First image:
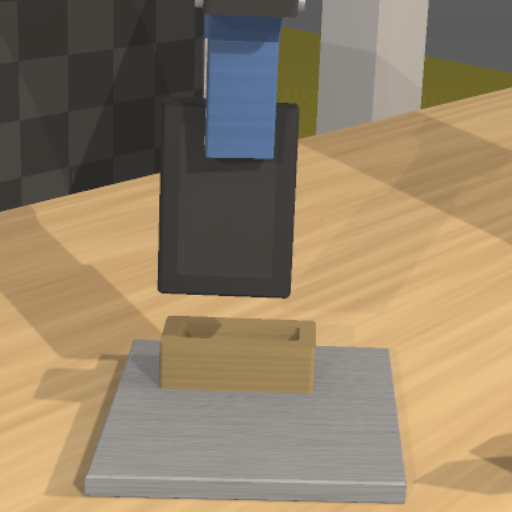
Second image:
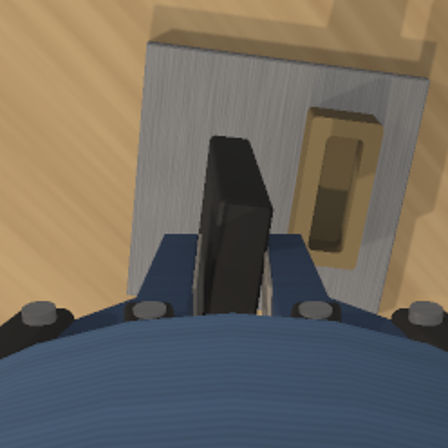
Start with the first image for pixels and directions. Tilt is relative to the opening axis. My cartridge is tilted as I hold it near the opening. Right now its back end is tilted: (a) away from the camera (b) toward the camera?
a
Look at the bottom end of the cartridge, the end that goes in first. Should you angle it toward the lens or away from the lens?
away
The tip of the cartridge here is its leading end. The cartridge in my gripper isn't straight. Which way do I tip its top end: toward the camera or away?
Toward the camera.
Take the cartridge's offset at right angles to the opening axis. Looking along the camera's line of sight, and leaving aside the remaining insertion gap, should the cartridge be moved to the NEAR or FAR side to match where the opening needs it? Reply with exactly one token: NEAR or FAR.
FAR
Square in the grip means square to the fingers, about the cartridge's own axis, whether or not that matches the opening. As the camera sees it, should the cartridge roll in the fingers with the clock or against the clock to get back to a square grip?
against the clock
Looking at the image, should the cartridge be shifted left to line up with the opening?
No
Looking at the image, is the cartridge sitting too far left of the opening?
Yes
